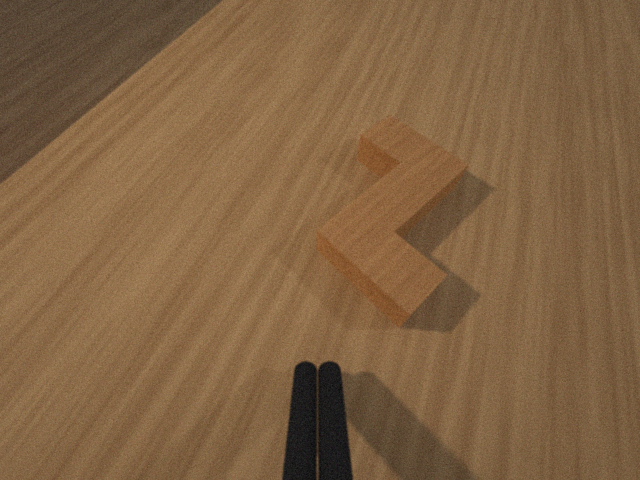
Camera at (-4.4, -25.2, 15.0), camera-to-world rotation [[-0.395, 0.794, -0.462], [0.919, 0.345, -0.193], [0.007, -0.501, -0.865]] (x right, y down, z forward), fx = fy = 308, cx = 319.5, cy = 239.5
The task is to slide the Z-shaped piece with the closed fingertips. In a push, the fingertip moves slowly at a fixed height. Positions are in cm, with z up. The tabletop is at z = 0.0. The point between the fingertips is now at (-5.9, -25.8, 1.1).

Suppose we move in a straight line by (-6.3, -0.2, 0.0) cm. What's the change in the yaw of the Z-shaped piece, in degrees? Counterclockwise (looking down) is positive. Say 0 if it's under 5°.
0
